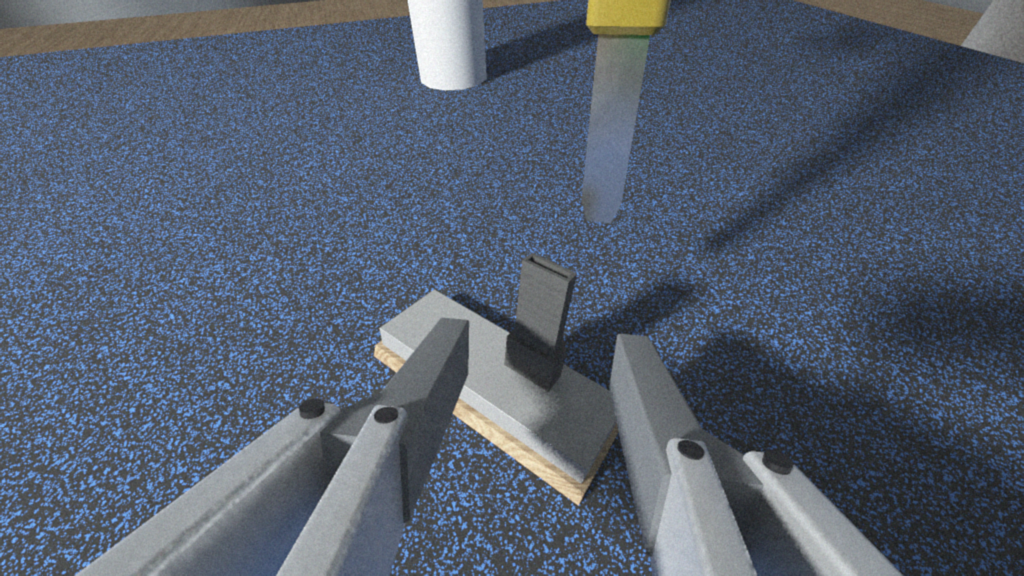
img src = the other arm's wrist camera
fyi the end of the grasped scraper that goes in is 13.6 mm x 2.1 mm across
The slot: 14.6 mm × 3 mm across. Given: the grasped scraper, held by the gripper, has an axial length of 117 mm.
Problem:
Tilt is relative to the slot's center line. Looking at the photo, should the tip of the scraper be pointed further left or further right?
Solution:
It should be pointed further left.
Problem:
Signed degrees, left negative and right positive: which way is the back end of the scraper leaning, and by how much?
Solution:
-5°
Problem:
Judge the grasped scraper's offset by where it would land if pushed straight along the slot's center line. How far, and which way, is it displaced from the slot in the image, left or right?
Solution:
13.0 mm right
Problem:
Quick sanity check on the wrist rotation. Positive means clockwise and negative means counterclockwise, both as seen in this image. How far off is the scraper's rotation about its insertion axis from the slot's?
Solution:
-20°
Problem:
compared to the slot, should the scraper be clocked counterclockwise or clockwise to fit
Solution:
clockwise
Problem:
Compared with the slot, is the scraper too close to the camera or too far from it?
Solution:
Too far
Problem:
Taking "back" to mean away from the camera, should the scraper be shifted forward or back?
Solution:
forward
